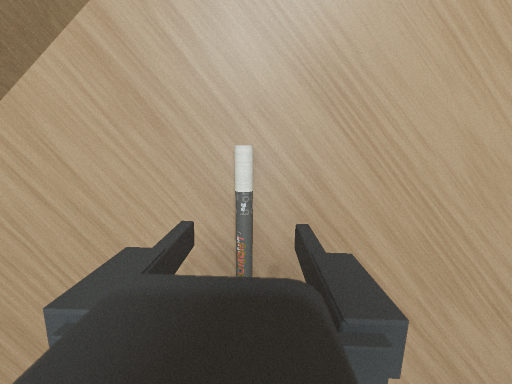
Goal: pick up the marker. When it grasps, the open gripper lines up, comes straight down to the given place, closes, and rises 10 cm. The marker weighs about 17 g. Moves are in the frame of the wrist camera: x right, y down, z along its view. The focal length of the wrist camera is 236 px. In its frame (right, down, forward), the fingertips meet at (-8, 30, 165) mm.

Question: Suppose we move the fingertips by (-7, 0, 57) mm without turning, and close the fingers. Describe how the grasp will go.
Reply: It's held firmly, and lifts cleanly.
